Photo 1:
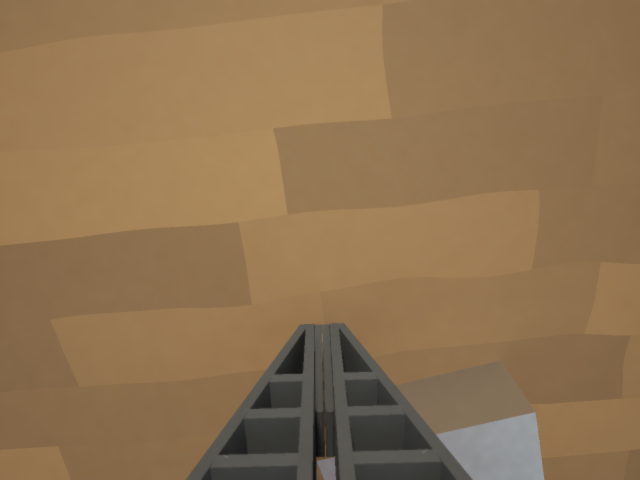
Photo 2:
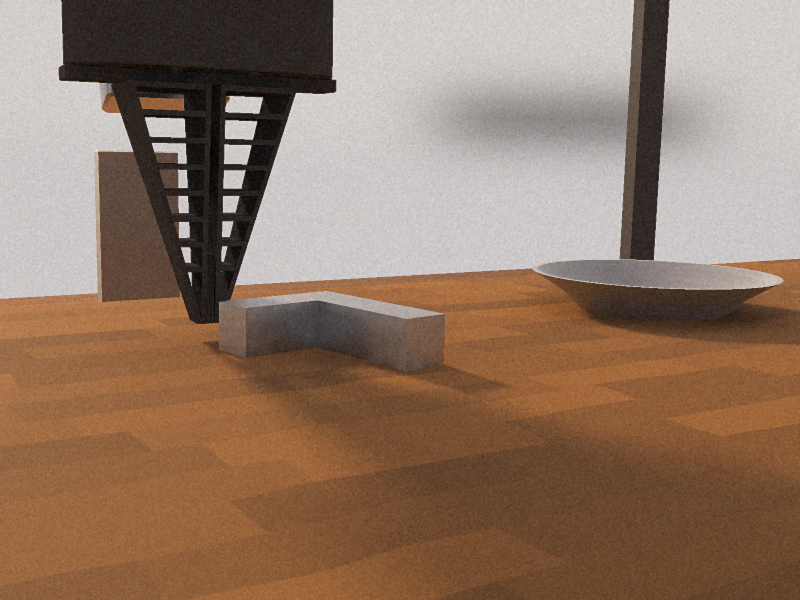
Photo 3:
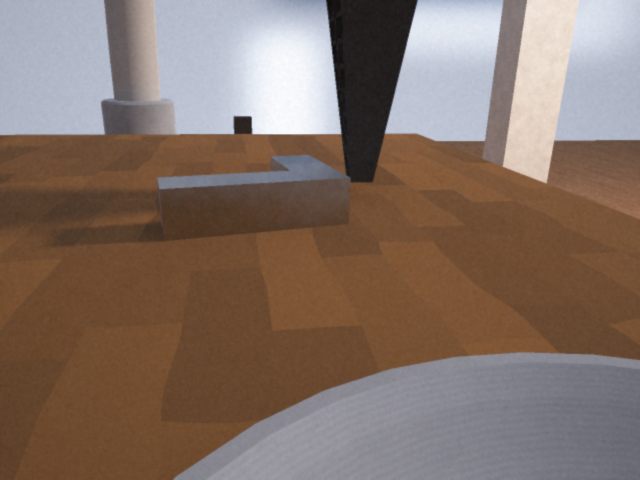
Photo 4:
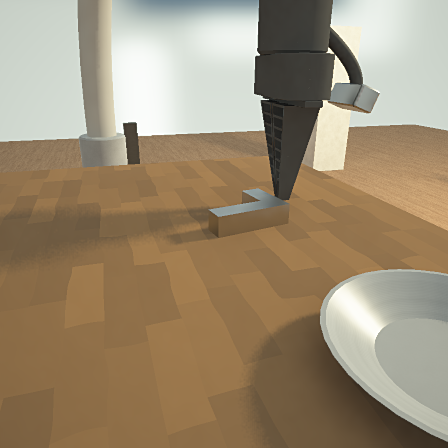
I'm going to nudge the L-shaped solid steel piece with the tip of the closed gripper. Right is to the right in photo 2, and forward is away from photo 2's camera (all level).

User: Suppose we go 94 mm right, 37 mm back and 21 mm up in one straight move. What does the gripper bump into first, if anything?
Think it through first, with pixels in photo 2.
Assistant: Path of the gripper's tip: [206, 321] to [412, 292]
Height above the table: 8 mm to 29 mm
After 19 mm, a finger hits the L-shaped solid steel piece at [266, 296].
Answer: The L-shaped solid steel piece
